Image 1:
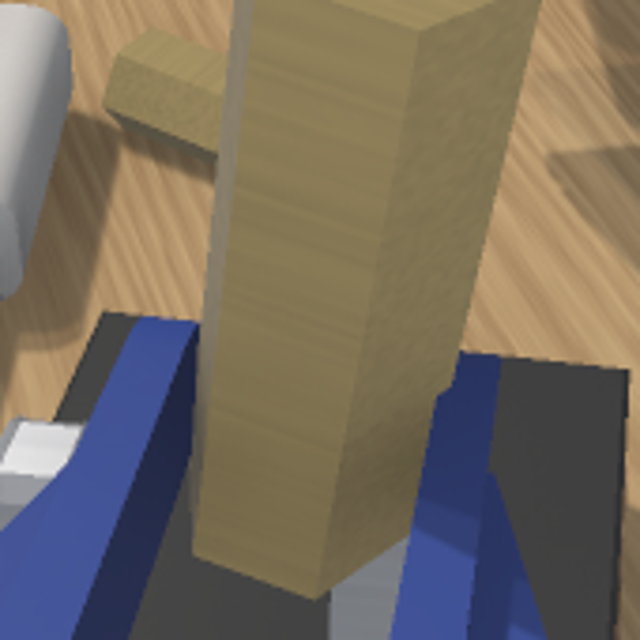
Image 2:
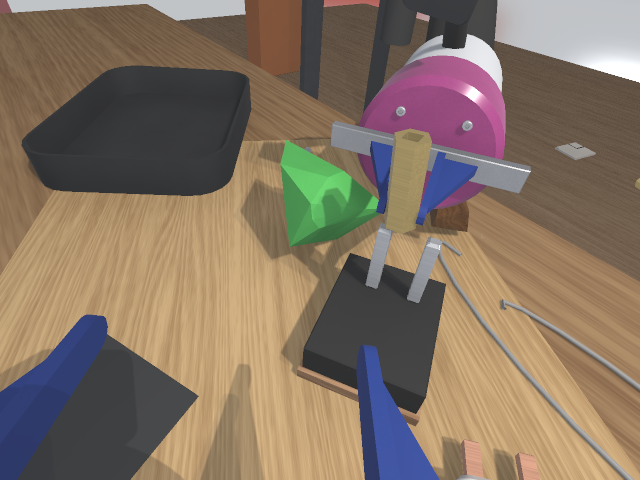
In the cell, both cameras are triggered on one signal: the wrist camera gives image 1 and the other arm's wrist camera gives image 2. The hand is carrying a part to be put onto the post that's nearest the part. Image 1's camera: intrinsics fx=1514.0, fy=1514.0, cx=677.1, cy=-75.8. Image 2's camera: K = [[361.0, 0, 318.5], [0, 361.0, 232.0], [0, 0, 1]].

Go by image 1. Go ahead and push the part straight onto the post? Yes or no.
No. Swing the part's top 5° left, pivoting on its bottom. Roll it 12° counterclockwise, as seen from its top. Shift the part 5.5 mm right and 1.6 mm away from the camera. Then guide it straight on.
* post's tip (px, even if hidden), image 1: (391, 486)
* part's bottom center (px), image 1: (301, 490)
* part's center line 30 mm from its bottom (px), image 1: (362, 125)
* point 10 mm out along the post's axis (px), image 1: (398, 379)
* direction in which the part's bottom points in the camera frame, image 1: [-0.23, 0.82, 0.52]
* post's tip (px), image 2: (386, 226)
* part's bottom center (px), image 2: (399, 223)
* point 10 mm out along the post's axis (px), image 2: (390, 209)
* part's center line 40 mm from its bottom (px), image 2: (412, 142)
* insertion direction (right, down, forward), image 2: [-0.06, 0.74, 0.67]
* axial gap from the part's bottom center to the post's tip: 1.9 mm
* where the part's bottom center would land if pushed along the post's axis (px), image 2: (398, 226)
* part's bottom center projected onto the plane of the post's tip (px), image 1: (301, 510)
